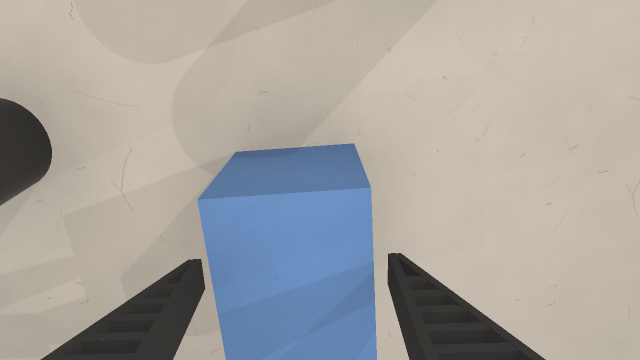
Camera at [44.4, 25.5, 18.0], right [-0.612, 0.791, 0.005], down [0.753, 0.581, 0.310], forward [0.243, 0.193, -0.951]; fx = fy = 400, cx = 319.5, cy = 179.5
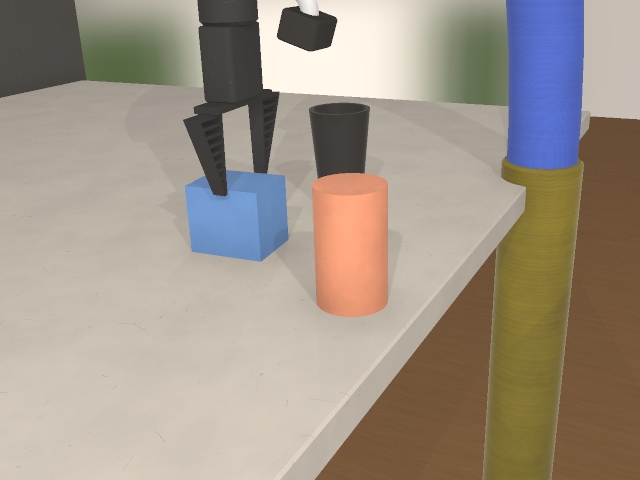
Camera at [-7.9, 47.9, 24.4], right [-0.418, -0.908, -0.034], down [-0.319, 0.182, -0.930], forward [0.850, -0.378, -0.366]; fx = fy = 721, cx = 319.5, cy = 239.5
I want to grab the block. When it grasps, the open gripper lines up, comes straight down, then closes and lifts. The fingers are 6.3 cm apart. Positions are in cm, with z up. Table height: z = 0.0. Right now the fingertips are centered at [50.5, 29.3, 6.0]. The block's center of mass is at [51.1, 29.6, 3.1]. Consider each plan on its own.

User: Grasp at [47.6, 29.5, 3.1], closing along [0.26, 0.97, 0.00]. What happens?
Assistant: It slips out as the fingers close.

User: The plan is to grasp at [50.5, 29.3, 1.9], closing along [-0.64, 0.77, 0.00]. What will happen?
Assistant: It's held firmly, and lifts cleanly.

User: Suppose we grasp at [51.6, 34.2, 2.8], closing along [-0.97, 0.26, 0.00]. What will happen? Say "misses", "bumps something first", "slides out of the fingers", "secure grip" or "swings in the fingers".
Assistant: slides out of the fingers

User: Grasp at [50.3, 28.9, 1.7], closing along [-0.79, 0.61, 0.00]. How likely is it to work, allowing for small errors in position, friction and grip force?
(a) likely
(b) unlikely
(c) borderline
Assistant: a

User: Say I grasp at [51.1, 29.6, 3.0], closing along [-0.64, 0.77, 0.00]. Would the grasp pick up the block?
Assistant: Yes.
